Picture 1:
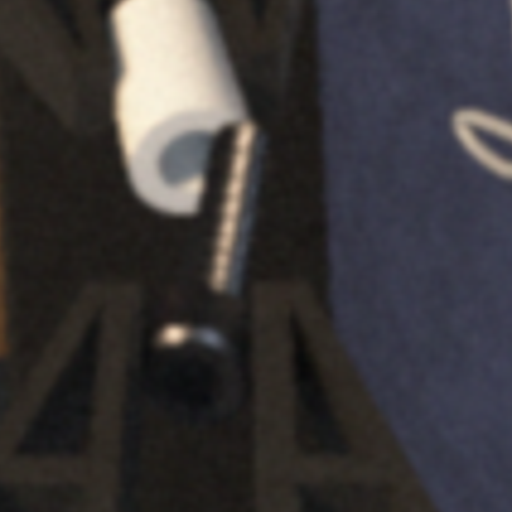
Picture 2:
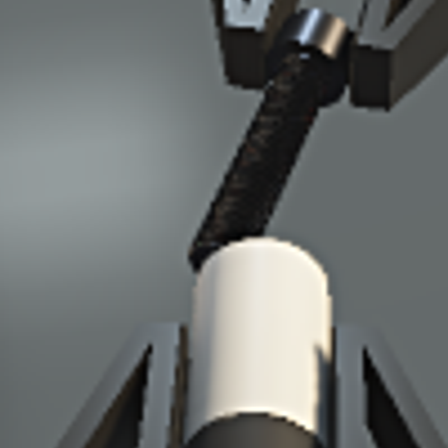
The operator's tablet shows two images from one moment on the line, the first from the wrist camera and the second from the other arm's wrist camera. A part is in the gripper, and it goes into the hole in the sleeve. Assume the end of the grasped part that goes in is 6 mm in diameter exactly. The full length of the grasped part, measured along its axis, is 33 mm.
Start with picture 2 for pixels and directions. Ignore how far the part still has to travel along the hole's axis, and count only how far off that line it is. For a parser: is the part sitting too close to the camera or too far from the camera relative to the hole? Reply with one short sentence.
It is too close to the camera.
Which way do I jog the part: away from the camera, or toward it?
away
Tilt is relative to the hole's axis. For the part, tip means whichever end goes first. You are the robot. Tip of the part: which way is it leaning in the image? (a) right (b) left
b
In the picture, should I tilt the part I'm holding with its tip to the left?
No
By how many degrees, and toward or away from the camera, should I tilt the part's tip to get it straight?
8 degrees, toward the camera.
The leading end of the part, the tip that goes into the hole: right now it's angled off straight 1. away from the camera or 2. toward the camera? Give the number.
1
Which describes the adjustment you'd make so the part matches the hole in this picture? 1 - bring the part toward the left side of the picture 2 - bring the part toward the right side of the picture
2
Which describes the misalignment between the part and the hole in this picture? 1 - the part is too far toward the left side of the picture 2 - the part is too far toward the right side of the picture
1
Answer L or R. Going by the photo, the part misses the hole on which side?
L
